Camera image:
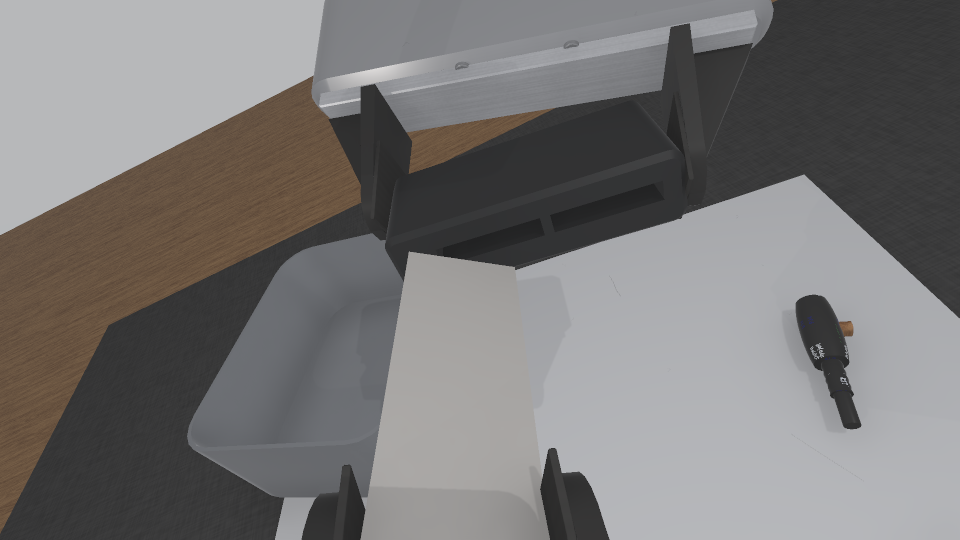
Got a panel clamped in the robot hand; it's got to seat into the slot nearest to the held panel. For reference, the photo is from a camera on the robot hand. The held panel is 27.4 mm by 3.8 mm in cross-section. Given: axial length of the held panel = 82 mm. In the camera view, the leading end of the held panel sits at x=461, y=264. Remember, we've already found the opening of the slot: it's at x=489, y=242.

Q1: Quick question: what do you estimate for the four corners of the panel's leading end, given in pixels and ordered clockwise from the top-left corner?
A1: x=408, y=251, x=514, y=266, x=511, y=277, x=407, y=263

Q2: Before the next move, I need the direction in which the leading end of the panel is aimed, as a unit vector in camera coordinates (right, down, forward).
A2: [-0.02, -0.60, 0.80]

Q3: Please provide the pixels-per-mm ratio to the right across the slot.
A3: 3.7

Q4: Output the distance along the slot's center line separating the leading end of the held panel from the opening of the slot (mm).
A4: 9.1 mm

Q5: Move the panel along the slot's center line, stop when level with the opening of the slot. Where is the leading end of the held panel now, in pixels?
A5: x=460, y=244

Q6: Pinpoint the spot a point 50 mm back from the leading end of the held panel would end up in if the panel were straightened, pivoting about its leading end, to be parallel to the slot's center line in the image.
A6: x=469, y=439

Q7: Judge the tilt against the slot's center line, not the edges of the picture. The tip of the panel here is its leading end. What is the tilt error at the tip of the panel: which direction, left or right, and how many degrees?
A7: Right, 2°

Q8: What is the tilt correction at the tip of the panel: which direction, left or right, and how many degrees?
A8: Left, 2°

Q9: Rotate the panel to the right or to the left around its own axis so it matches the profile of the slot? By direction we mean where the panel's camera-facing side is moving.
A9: left

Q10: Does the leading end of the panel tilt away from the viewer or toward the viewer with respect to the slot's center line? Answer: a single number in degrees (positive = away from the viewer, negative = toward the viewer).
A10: +2

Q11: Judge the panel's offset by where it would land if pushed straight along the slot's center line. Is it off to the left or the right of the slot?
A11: left

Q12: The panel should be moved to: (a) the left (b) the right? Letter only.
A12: b

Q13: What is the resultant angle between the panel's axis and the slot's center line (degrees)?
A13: 3°
